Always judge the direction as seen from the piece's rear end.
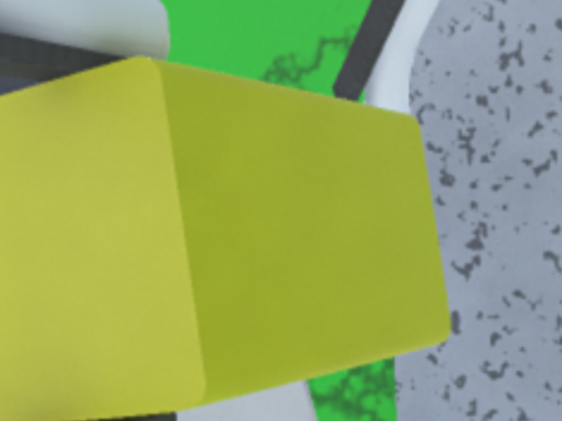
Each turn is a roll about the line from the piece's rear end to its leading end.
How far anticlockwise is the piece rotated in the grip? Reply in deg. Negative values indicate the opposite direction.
10
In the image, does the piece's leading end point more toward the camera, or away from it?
away
